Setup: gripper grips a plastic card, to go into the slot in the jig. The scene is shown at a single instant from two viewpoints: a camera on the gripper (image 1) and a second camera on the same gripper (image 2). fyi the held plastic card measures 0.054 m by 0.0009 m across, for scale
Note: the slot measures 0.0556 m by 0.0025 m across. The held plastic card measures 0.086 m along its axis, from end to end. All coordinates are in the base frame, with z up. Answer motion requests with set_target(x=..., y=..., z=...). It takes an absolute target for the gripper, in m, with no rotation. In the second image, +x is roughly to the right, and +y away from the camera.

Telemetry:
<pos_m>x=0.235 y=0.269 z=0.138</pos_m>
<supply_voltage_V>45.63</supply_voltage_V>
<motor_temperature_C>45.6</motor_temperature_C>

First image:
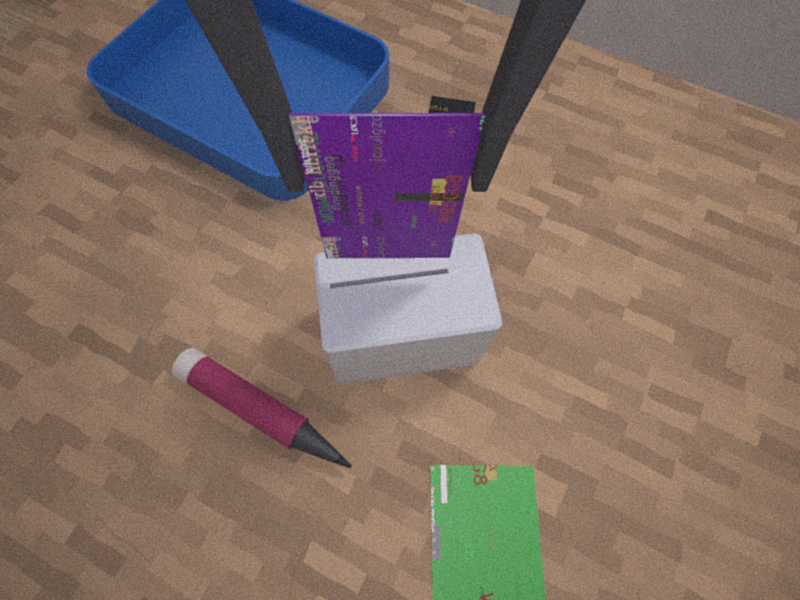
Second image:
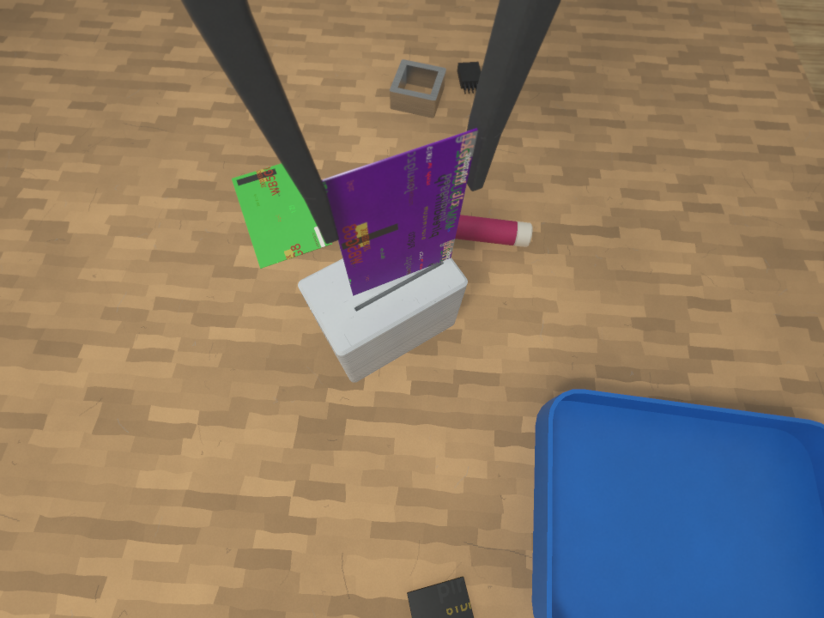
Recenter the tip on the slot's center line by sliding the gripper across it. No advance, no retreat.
set_target(x=0.234, y=0.272, z=0.138)
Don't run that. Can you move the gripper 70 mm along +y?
set_target(x=0.235, y=0.339, z=0.138)
